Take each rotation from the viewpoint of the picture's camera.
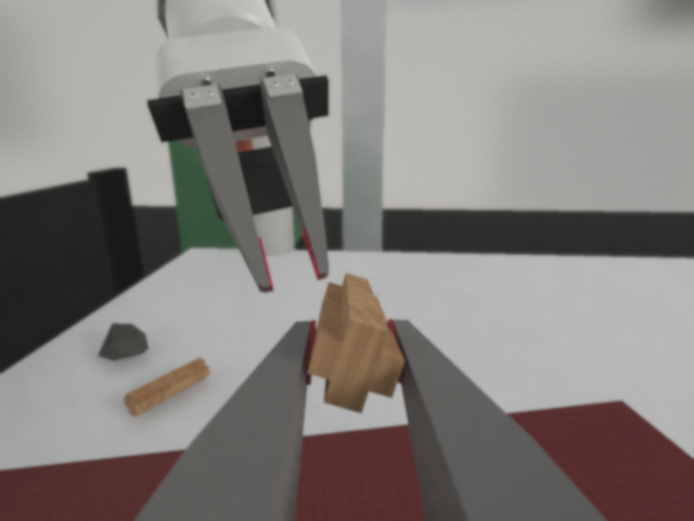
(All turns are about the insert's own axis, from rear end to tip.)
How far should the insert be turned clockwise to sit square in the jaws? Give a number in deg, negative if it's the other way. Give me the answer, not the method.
-18

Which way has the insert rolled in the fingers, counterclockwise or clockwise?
Clockwise
